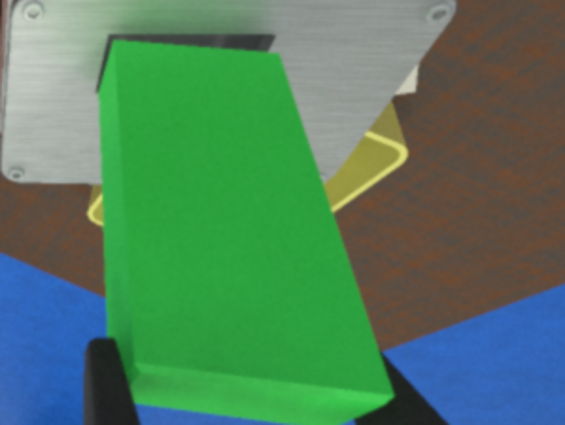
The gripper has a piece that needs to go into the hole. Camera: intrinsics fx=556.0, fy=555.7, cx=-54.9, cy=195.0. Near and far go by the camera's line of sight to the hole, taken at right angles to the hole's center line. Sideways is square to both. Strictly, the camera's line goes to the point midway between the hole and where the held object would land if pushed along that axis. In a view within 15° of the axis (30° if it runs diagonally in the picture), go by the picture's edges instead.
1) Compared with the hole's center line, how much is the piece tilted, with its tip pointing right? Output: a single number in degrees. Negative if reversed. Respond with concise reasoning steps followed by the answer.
Tip at [182, 71]
50 mm back along its center line: [208, 221]
If it were straight, that would be at [235, 213]
The difference has a component of 27.8 px left
At about 5.04 px/mm, that's 27.8 / 5.04 = 5.5 mm
Its rear end leans asin(5.5 / 50) = 6° that way, so its tip points right
=> 6
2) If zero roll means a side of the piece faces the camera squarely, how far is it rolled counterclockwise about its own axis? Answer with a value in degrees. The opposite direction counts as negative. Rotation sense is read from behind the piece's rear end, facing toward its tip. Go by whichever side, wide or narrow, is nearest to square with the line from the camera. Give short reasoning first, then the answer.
Across its tip, its midline runs from [109, 65] to [257, 77]
Square to the camera, that would run from [109, 88] to [264, 52]
So it's rolled about 25° clockwise
=> -25
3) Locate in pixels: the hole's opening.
[180, 65]
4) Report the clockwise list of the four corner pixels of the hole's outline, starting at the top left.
[108, 33], [276, 34], [246, 95], [94, 93]
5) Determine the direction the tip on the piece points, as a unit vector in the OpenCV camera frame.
[0.14, -0.80, 0.59]
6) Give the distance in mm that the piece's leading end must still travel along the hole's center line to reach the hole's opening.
2.4 mm
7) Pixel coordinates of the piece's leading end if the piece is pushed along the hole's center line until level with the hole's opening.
[180, 65]
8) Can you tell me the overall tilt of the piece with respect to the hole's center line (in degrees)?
6 deg
